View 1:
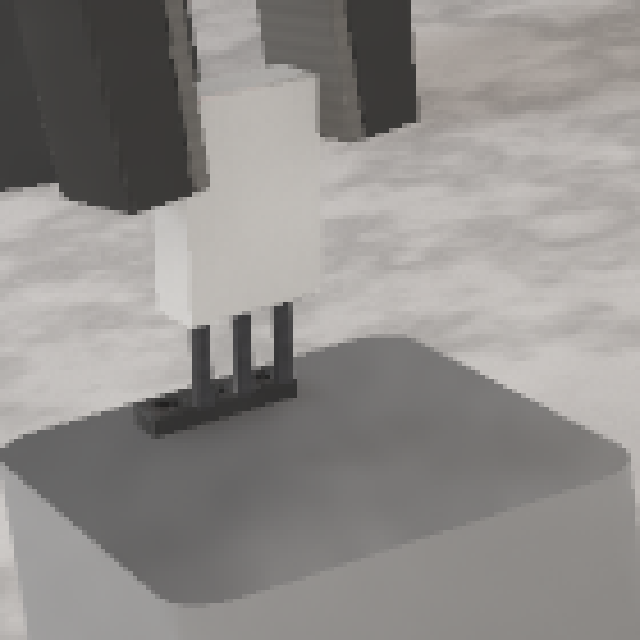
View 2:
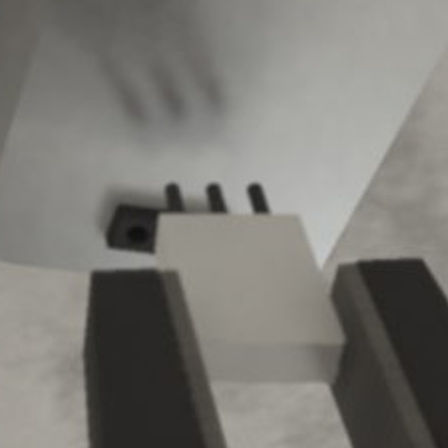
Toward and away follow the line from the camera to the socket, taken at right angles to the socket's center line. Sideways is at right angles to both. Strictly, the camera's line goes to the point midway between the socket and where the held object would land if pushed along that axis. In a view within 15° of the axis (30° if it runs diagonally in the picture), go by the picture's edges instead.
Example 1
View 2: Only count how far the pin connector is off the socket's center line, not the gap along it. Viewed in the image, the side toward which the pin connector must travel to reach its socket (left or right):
Left
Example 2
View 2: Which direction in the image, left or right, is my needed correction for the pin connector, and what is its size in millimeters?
Left, 7 mm
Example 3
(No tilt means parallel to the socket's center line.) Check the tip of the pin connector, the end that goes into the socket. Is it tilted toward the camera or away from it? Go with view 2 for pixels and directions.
Away from it
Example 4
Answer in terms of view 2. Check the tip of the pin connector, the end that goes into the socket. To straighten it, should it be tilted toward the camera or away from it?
Toward the camera
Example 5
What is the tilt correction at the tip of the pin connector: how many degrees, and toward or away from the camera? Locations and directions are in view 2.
6.9° toward the camera
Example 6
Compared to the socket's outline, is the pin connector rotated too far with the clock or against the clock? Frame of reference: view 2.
against
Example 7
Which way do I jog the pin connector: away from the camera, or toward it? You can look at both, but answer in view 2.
away
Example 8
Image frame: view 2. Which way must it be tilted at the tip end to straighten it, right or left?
left
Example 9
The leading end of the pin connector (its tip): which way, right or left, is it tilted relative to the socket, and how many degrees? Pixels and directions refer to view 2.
Right, 1.7°
